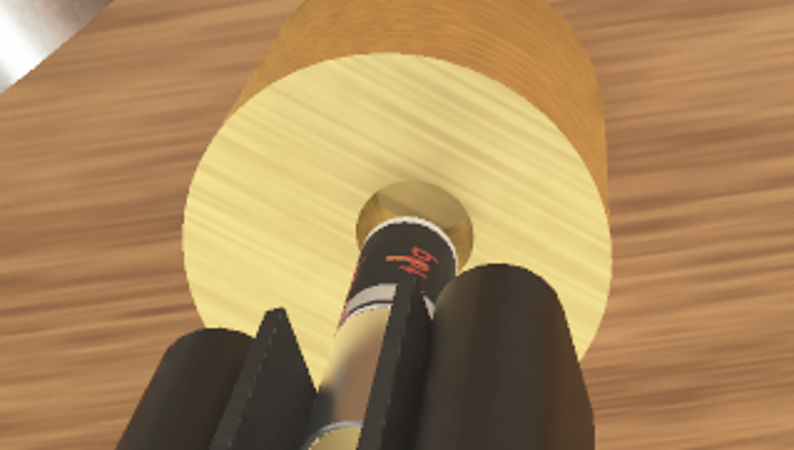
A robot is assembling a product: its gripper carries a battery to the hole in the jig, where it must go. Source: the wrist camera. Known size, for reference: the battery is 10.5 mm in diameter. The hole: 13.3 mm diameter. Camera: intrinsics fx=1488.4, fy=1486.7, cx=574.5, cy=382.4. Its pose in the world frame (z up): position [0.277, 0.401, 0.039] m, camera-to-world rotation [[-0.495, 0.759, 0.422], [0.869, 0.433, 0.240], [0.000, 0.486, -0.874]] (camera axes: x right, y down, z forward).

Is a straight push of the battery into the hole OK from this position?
Yes. It's lined up and straight, so slide it straight in.
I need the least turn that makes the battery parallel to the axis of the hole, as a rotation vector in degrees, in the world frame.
[0, 0, 0]
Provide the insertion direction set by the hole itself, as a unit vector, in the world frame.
[0.00, 0.00, -1.00]
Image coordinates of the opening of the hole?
[414, 235]
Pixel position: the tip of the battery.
[409, 259]
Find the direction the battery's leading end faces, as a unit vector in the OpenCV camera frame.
[0.00, -0.49, 0.87]
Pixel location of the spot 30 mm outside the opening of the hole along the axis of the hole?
[385, 361]
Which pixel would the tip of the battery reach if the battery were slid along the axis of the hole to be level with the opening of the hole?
[414, 236]
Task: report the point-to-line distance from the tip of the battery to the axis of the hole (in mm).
0.1
